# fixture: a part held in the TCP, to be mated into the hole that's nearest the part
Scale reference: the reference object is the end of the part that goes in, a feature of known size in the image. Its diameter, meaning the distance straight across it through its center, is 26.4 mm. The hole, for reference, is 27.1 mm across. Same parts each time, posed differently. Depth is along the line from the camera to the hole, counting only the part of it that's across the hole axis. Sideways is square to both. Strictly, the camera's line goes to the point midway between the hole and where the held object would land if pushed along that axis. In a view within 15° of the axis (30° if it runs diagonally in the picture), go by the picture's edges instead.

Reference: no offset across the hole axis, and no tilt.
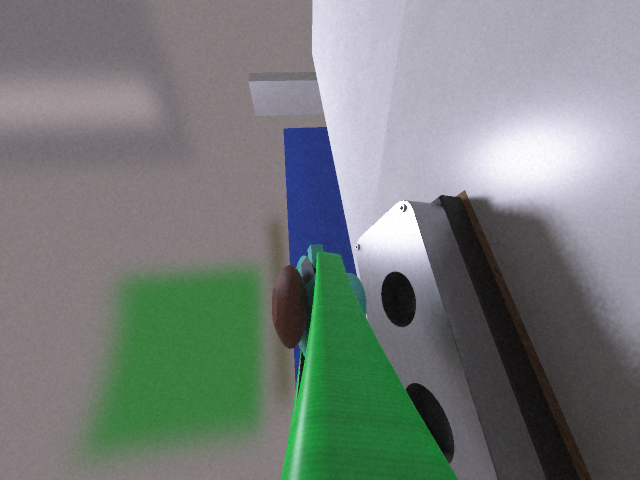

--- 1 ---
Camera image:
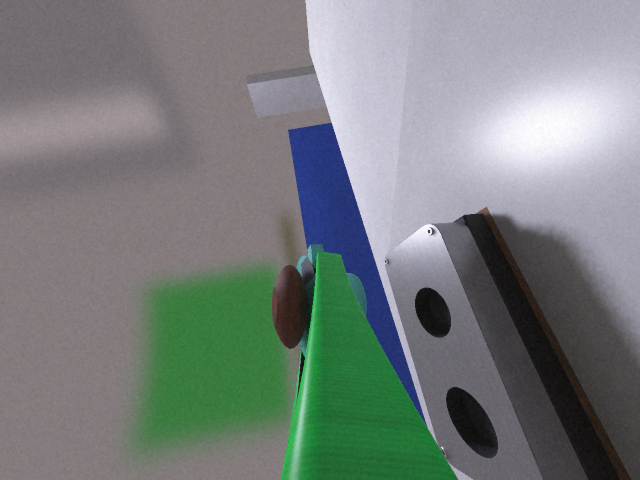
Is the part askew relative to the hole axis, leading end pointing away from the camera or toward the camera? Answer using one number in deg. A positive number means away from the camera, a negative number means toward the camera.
5
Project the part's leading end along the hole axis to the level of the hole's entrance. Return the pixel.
(439, 287)
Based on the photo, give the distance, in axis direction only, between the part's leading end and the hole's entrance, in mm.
49.7 mm

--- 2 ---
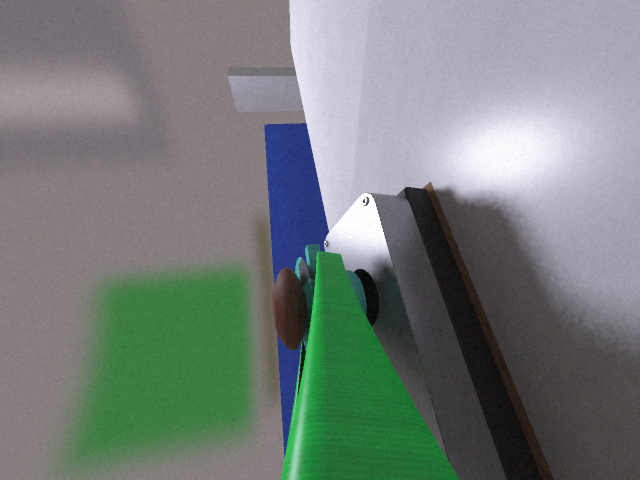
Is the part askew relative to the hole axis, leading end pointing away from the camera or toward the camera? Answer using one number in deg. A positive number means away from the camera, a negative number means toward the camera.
-6
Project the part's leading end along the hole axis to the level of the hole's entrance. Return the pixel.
(362, 297)
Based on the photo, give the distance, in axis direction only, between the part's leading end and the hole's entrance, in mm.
4.5 mm
